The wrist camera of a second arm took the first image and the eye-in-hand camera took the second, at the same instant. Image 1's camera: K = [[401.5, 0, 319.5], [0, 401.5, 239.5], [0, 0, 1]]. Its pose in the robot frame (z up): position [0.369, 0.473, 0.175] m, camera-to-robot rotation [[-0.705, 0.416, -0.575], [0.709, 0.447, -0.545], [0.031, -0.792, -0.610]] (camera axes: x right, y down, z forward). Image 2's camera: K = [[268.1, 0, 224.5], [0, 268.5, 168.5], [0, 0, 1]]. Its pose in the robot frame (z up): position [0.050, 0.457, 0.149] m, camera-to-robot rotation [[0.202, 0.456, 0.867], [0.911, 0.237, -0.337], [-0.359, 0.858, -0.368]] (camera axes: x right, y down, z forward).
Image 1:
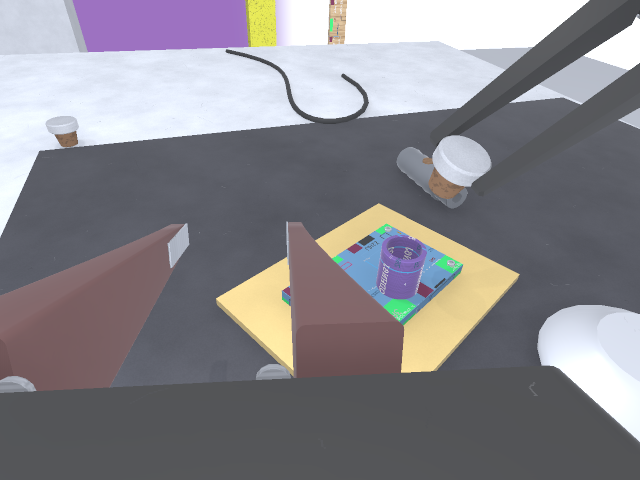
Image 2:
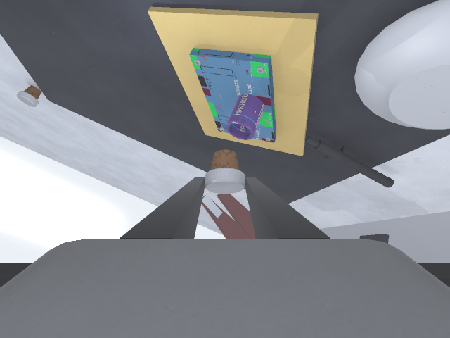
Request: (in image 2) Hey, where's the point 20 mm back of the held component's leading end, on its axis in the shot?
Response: [225, 183]

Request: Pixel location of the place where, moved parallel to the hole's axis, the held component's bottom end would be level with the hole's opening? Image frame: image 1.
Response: [430, 237]

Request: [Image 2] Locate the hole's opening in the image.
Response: [239, 131]

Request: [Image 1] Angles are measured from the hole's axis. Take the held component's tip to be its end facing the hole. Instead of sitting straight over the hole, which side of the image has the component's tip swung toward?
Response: Left

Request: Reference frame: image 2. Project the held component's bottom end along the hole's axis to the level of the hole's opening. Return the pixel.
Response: [240, 117]

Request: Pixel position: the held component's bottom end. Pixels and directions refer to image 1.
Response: [442, 187]

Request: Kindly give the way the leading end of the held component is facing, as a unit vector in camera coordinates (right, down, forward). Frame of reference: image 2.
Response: [0.00, -0.92, 0.39]

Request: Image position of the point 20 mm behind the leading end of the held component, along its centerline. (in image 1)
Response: [462, 158]

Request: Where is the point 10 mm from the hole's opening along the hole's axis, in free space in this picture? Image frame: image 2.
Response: [234, 142]

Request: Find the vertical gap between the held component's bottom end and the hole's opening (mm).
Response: 31.4 mm

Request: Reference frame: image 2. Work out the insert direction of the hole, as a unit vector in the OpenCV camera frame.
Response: [0.36, -0.86, 0.37]

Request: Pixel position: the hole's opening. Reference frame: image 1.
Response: [404, 247]

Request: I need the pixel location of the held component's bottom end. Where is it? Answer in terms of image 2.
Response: [225, 154]

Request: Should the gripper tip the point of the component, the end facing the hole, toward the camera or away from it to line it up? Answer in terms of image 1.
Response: Toward the camera

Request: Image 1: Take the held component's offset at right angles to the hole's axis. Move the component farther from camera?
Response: No

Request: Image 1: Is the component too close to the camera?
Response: No.

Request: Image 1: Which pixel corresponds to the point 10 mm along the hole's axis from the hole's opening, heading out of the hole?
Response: [407, 232]

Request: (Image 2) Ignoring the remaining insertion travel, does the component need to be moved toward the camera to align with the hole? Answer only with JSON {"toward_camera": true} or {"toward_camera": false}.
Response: {"toward_camera": false}

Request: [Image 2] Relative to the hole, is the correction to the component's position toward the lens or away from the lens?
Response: Away from the lens
